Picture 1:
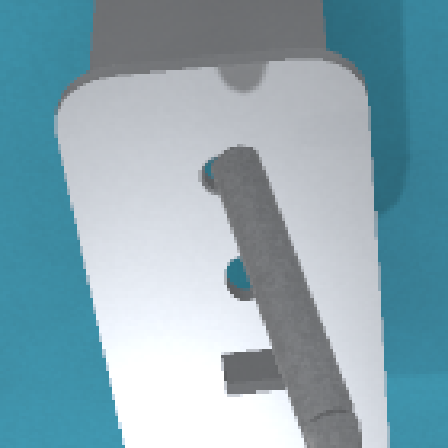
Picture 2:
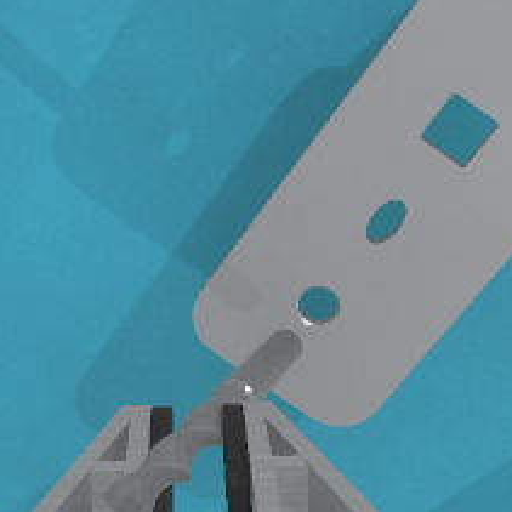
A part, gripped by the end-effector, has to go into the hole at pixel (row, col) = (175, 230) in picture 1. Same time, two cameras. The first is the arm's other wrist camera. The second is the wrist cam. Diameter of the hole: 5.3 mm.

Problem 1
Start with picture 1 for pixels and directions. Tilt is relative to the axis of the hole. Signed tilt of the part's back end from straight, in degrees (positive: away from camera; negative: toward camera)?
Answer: +4°
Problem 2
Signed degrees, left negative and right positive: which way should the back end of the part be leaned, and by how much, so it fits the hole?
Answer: -14°
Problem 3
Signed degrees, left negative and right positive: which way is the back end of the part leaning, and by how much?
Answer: +14°
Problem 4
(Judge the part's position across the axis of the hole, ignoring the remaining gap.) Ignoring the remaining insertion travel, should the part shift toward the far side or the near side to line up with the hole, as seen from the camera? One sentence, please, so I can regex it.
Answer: It should shift toward the far side.
